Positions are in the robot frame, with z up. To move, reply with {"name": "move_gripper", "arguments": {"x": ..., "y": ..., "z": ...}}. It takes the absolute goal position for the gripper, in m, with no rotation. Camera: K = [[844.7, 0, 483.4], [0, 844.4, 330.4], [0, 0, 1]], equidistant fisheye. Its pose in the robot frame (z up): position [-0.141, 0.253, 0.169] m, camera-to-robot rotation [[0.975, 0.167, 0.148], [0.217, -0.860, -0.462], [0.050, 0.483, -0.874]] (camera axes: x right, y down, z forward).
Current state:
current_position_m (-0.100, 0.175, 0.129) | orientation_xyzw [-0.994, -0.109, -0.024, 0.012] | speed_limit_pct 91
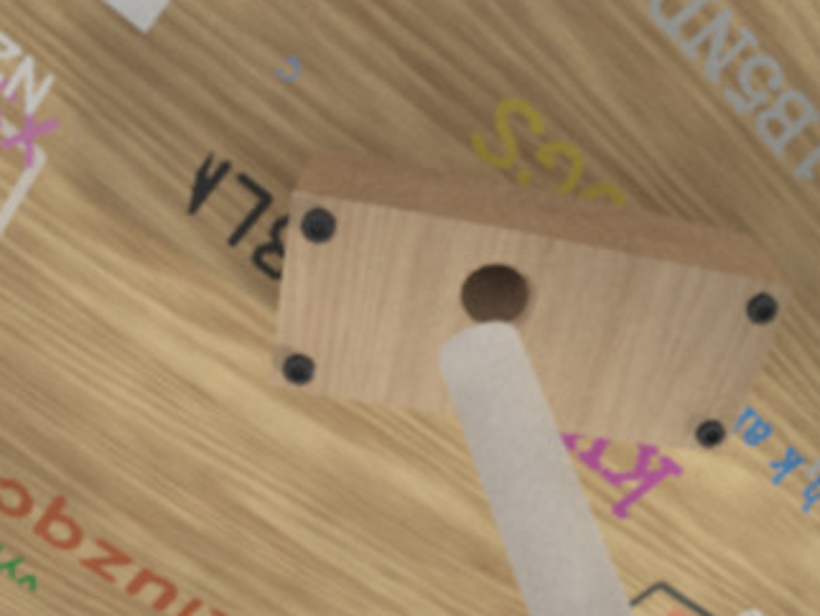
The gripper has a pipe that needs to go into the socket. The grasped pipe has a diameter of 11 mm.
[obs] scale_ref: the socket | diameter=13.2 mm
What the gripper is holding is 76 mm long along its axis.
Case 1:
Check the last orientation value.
[-0.994, -0.109, -0.024, 0.012]

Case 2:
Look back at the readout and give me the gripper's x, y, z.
(-0.100, 0.175, 0.129)
